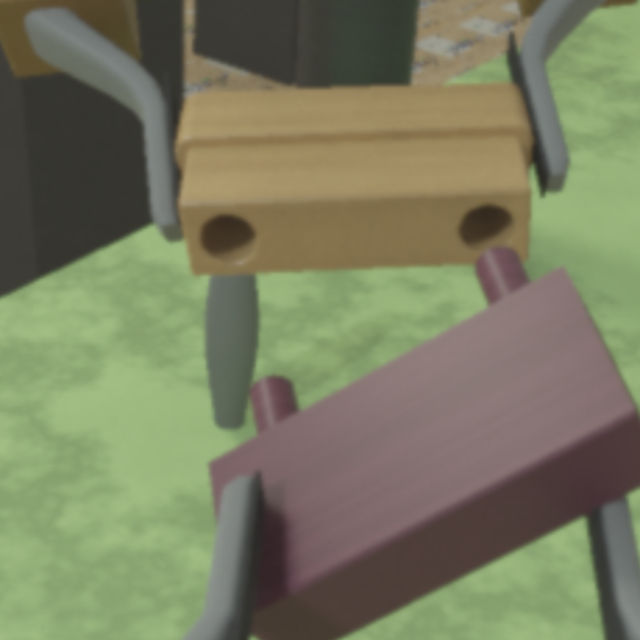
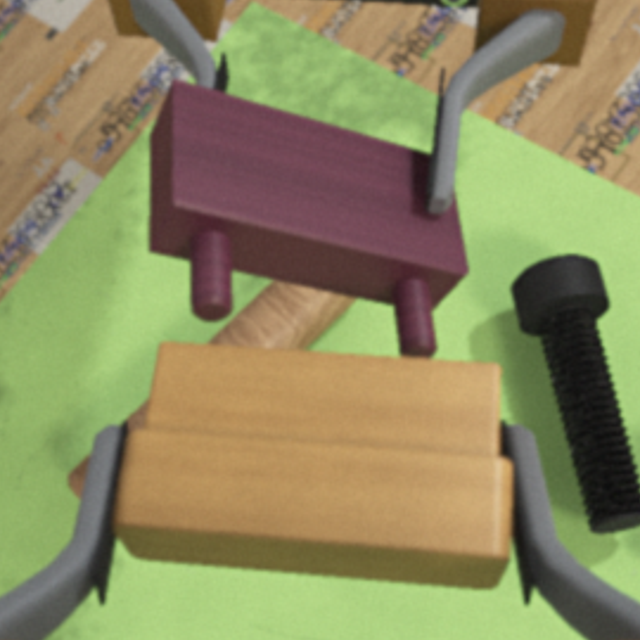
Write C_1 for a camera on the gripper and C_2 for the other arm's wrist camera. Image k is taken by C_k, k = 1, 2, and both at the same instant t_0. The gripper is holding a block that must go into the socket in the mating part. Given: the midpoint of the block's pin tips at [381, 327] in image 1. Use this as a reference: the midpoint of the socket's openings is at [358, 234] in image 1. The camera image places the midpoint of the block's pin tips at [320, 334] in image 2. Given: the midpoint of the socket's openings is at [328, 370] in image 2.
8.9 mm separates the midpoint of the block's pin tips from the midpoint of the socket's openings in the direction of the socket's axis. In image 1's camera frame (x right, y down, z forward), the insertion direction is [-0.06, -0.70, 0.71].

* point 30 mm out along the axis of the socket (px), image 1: [362, 402]
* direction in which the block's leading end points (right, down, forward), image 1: [-0.23, -0.72, 0.65]
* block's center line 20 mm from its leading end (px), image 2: [310, 216]
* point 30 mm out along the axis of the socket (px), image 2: [349, 174]
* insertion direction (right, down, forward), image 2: [-0.11, 0.91, -0.41]
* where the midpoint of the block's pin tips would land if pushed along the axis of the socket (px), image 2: [313, 394]
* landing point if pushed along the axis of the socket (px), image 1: [379, 282]
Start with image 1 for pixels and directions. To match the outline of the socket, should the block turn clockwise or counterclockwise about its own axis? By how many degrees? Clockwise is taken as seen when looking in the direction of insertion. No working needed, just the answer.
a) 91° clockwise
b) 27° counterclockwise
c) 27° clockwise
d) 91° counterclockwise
c
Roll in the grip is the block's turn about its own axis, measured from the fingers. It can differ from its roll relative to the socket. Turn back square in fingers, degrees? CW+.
+27°
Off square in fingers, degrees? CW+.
-27°
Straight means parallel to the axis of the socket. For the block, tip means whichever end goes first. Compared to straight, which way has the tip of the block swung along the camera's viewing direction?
Toward the camera
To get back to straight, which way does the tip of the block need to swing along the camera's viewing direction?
Away from the camera
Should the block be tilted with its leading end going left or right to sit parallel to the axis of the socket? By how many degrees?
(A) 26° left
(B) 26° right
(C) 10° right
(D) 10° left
C
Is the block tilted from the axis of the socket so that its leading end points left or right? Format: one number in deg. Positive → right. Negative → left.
-10
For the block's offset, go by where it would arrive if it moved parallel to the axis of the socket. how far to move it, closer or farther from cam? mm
closer, 6.8 mm
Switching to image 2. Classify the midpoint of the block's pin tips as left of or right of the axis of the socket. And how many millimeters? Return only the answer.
1.5 mm left
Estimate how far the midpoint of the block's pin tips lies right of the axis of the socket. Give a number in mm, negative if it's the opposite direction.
-1.5
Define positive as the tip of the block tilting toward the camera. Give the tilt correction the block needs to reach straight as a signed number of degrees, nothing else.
-4
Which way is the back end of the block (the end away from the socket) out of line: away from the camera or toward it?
Away from the camera
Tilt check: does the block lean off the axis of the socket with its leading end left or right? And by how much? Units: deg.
9° right
